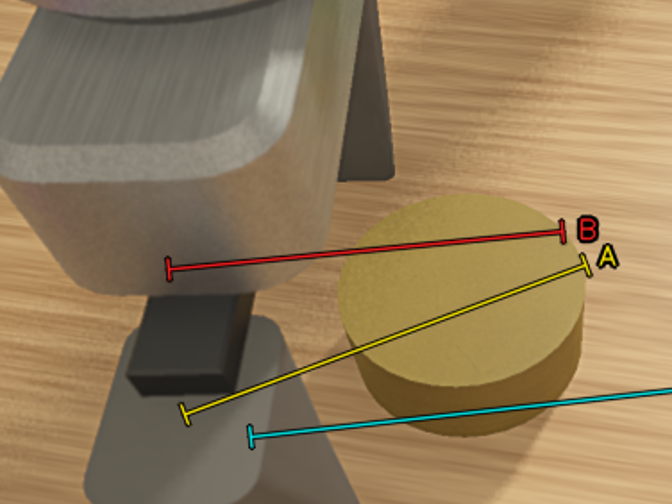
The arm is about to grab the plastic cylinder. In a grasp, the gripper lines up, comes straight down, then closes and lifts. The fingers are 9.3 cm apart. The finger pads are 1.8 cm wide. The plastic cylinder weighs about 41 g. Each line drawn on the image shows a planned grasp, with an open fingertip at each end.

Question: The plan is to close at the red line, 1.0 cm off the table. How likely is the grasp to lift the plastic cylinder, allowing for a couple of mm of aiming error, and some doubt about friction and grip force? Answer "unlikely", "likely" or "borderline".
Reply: unlikely
